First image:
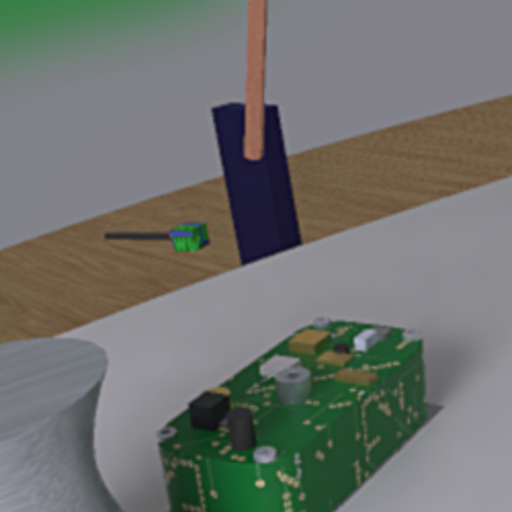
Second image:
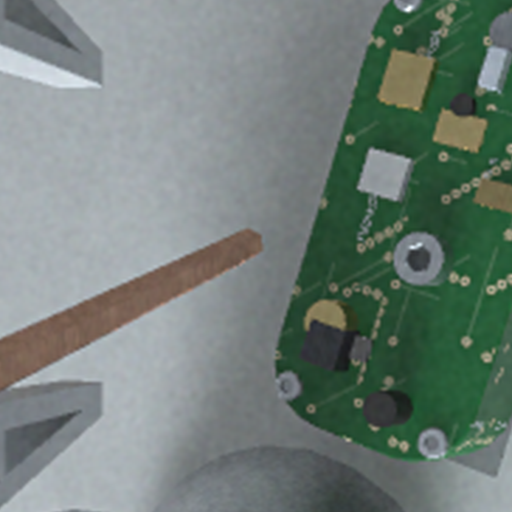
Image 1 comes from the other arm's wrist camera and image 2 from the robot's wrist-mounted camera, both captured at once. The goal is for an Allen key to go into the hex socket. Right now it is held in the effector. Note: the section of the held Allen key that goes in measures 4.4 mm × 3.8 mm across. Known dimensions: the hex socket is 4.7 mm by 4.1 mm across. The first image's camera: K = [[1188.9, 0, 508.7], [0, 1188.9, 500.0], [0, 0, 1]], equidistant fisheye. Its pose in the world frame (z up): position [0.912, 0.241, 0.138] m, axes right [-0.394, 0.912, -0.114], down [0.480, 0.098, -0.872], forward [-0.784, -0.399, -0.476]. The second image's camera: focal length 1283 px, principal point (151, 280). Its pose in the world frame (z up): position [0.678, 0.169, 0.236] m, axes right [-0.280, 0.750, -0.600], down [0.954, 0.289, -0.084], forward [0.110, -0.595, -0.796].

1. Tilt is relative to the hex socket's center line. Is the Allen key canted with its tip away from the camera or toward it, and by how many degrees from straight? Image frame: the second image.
Tip away from the camera, 12.8°

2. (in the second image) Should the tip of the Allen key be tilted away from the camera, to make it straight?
No

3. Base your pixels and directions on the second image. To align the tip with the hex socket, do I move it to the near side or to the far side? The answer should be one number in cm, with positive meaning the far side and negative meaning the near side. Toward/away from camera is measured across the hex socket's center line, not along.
-0.27

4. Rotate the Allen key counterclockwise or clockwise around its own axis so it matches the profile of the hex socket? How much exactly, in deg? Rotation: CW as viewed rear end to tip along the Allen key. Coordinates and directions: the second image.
Can't tell exactly from this view: somewhere between 35.0 degrees clockwise and 7.0 degrees clockwise. A closer look or another angle would help.
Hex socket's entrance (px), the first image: (292, 374)
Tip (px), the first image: (254, 156)
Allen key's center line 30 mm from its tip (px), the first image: (256, 39)
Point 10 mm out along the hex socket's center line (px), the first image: (288, 338)
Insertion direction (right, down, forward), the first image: [0.03, 0.86, 0.51]
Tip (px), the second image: (249, 243)
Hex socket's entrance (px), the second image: (417, 258)
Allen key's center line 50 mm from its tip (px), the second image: (108, 312)
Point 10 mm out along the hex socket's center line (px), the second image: (397, 254)
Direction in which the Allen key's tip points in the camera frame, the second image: [0.35, -0.16, 0.92]
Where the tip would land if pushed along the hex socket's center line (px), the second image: (400, 269)
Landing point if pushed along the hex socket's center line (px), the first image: (278, 377)

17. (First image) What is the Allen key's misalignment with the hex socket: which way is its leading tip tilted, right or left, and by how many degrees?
Left, 5.9 degrees
